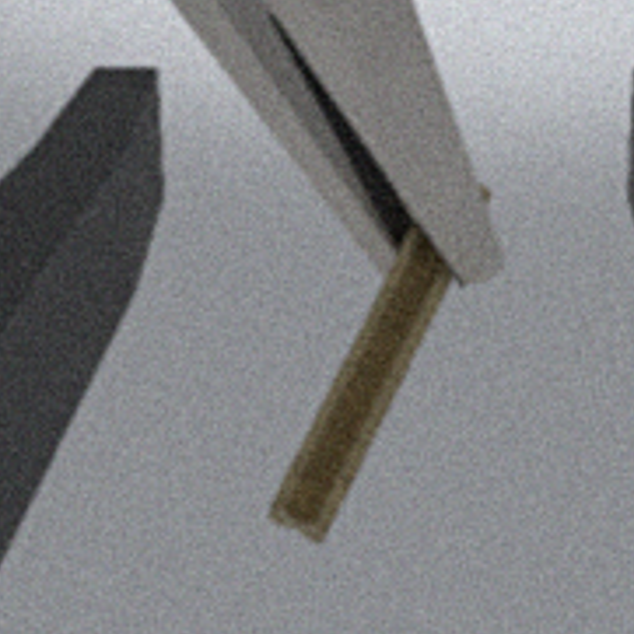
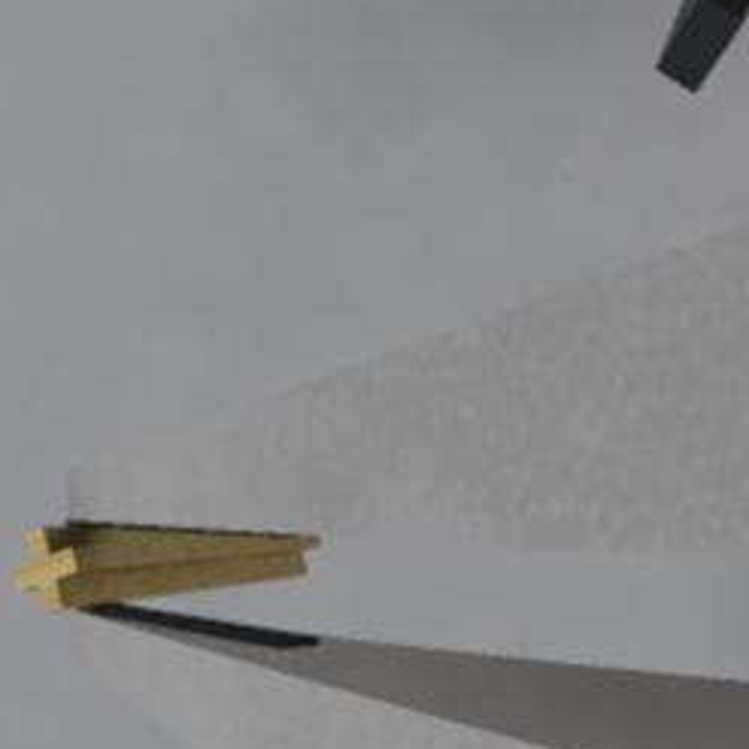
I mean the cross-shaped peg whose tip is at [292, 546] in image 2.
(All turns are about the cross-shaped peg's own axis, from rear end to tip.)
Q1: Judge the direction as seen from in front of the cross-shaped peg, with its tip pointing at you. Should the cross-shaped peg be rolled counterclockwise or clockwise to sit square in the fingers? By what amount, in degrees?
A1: counterclockwise, 17 degrees
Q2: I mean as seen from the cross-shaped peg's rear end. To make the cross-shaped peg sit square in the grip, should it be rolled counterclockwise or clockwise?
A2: clockwise
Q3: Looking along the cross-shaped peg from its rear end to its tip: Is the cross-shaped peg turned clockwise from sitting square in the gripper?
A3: no
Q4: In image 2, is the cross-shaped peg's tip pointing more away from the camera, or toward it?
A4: away
